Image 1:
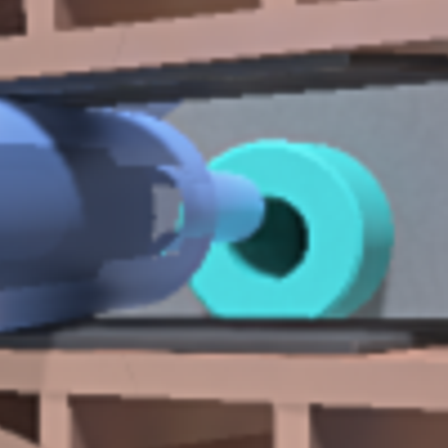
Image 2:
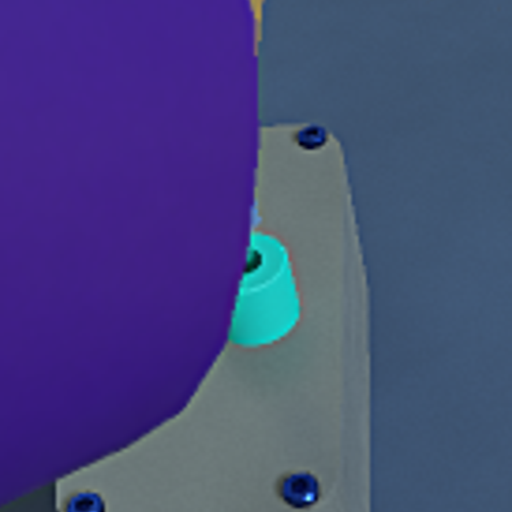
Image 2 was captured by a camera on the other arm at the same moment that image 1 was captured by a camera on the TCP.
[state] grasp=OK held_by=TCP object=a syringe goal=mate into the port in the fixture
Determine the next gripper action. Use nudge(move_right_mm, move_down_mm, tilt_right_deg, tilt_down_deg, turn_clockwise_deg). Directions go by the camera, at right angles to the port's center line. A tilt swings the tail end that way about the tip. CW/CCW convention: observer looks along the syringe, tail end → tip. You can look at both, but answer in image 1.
nudge(0.4, 2.2, 0, 0, 0)
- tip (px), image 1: x=231, y=207
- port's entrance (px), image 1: x=267, y=238
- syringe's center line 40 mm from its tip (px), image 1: x=32, y=214
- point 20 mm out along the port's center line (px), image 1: x=191, y=244
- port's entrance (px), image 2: x=242, y=261
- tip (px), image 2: x=244, y=221
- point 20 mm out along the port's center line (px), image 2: x=213, y=156
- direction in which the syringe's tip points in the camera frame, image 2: [0.13, 0.64, 0.76]
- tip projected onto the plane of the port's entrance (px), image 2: x=255, y=264
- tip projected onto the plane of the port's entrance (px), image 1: x=261, y=206

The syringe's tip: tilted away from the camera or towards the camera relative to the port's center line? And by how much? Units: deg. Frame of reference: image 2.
Can't tell exactly from this view: probably between 19° towards and 12° away. I'd look again from closer, or from another side.

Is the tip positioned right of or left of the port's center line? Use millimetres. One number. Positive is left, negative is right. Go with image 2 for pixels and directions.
-1.8

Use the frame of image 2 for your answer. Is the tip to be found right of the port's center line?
yes

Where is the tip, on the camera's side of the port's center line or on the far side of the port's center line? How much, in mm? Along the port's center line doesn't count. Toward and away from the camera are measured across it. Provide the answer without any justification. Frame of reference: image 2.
camera's side, 1.4 mm

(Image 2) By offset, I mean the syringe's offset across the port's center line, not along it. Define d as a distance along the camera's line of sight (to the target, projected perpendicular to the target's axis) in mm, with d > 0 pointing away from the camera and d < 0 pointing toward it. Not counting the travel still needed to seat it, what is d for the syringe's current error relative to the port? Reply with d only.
-1.4
